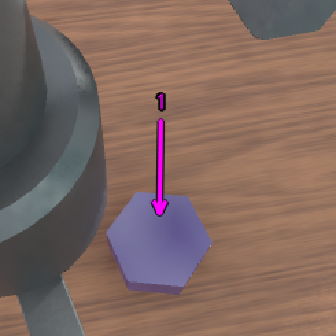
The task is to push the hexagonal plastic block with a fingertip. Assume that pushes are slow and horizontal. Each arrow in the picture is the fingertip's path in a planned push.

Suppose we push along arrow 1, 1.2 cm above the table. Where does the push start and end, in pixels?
From (160, 121) to (159, 213)

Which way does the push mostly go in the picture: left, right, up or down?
down

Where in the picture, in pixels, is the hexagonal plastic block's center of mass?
(157, 243)

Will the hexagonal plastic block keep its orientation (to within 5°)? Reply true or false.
true
